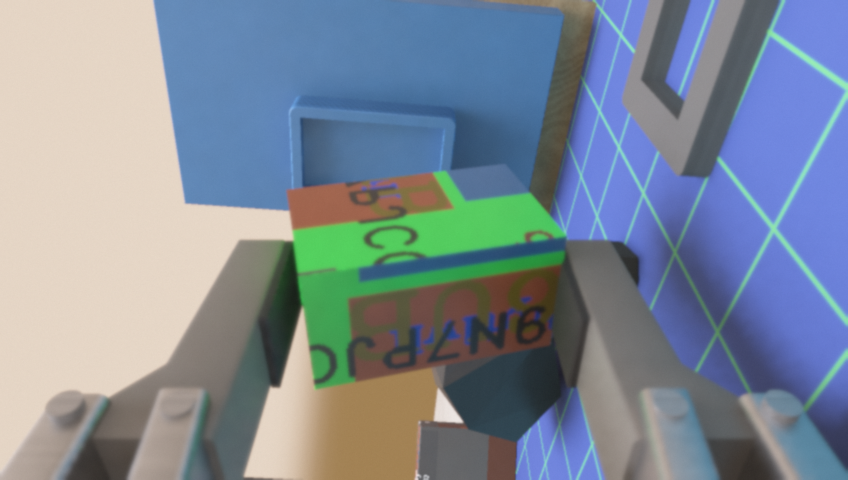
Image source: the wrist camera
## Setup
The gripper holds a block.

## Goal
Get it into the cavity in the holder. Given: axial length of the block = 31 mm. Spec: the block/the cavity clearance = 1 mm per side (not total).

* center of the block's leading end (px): (401, 228)
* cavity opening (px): (371, 160)
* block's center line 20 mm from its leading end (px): (423, 279)
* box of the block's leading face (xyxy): [286, 163, 504, 291]
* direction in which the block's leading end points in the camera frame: [-0.25, -0.53, 0.81]
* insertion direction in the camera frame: [0.00, -0.54, 0.84]
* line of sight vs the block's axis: 34 degrees
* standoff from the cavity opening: 8.07 cm
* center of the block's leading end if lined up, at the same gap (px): (347, 299)
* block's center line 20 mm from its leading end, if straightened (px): (398, 280)
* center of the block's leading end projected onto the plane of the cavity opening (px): (408, 105)
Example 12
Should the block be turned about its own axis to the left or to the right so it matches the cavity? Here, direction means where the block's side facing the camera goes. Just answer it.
right
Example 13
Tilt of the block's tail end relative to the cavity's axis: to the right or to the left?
right
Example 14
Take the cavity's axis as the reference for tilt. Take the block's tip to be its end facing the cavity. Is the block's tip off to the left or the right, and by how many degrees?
The left, 15°
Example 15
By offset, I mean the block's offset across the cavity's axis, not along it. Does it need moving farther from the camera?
Yes.
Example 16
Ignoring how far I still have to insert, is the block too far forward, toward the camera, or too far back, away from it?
It's too far forward.
